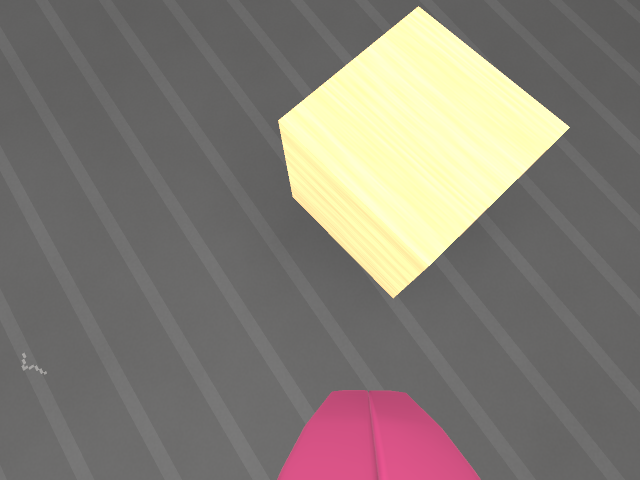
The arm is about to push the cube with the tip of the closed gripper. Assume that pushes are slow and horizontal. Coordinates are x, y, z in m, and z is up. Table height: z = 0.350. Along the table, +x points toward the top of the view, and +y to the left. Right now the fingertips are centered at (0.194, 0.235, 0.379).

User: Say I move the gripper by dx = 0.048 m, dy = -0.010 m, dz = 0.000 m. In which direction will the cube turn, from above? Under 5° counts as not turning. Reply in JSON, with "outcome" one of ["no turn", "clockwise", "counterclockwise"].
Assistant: {"outcome": "counterclockwise"}
